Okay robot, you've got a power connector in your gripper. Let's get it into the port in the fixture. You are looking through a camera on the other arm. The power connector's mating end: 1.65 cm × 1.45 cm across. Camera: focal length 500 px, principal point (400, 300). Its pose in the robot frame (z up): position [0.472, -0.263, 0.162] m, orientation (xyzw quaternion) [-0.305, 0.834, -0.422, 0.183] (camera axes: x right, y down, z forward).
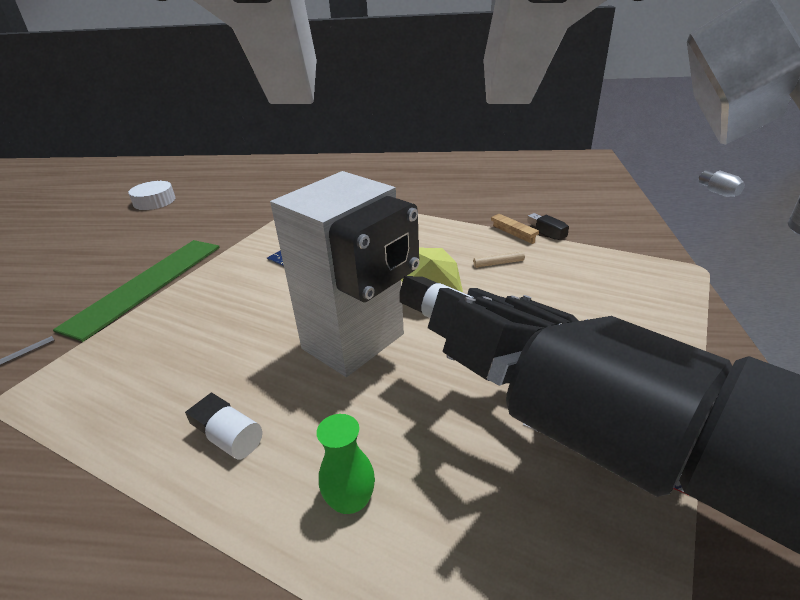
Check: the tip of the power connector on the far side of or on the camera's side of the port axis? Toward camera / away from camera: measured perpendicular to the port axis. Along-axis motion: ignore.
Far side
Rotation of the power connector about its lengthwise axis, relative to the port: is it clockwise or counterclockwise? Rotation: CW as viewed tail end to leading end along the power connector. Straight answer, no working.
Clockwise
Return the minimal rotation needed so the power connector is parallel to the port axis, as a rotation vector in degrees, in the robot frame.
[0, 0, 0]
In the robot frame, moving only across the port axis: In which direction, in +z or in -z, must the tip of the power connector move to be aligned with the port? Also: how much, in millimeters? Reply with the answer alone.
18 mm +z
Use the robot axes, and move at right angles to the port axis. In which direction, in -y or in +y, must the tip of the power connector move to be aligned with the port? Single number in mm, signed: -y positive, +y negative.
1
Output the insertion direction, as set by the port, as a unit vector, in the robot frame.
[1.00, 0.00, 0.00]
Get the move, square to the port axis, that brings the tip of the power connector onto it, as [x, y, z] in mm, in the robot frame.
[0.0, -1.4, 18.5]
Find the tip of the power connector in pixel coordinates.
(409, 289)
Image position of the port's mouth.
(397, 252)
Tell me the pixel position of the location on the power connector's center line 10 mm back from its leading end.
(424, 295)
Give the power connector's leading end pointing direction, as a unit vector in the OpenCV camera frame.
[-0.75, -0.35, 0.56]
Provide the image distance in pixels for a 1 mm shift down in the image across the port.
1.9
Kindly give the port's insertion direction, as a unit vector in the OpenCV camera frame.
[-0.75, -0.35, 0.56]
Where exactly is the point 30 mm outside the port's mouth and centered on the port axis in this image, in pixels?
(443, 271)
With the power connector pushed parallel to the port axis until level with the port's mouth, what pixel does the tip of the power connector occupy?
(397, 283)
